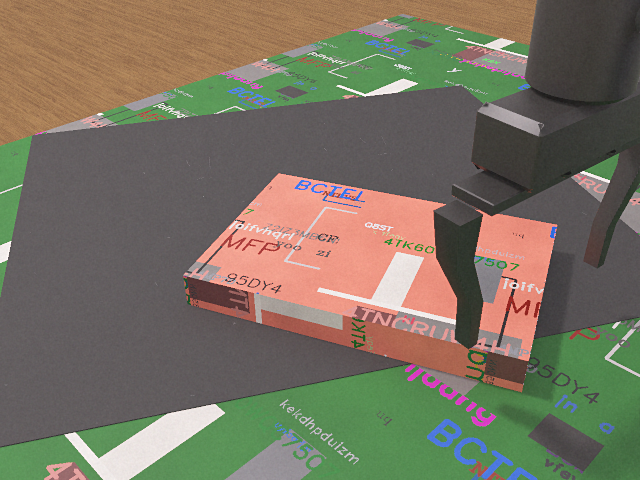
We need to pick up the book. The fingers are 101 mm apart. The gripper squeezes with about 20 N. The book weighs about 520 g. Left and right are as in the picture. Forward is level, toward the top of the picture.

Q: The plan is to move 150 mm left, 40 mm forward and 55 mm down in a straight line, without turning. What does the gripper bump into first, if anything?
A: The book
